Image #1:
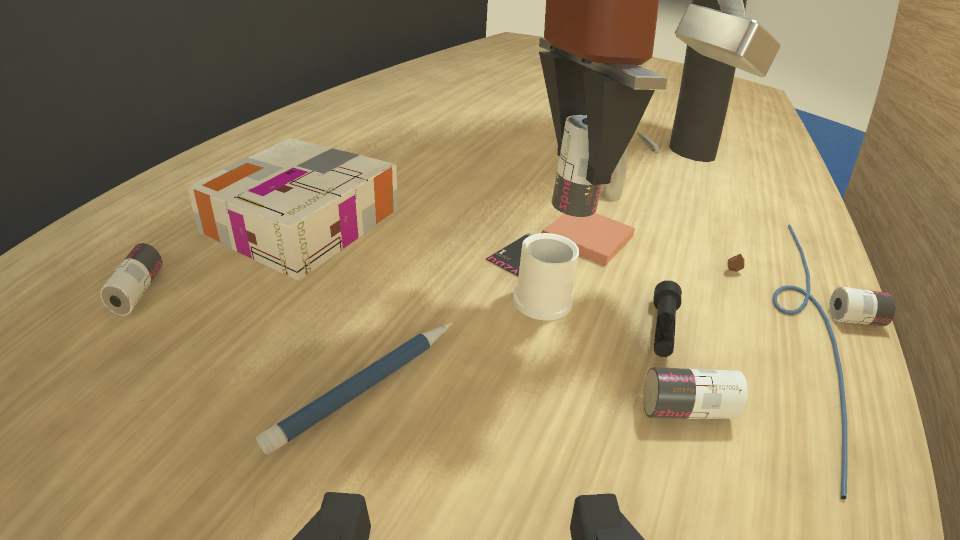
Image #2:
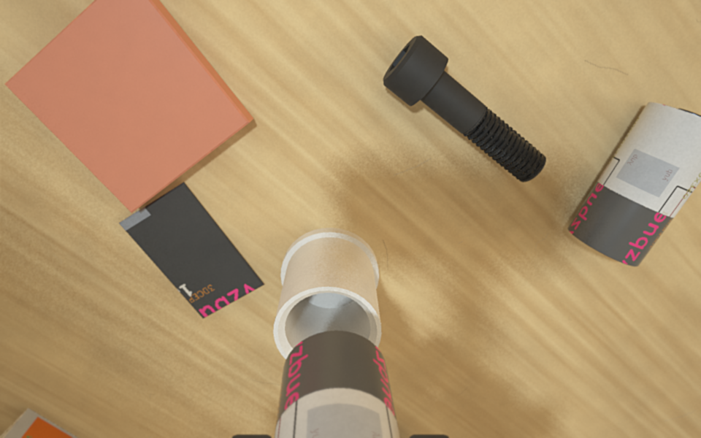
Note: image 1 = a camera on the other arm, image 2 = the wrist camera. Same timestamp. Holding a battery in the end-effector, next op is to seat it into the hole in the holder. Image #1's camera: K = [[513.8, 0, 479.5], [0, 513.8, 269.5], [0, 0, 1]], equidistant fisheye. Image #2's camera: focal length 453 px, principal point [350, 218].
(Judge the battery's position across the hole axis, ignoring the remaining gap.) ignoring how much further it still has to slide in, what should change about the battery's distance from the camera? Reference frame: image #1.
make it closer
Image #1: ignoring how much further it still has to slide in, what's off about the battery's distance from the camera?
it's too far
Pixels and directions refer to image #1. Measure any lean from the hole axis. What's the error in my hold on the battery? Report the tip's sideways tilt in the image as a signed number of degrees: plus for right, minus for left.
-2°
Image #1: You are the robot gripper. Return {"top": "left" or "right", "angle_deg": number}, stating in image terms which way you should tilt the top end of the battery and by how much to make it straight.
{"top": "left", "angle_deg": 2}
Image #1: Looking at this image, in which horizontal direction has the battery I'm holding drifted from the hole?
To the right.
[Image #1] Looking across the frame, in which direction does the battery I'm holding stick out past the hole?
To the right.
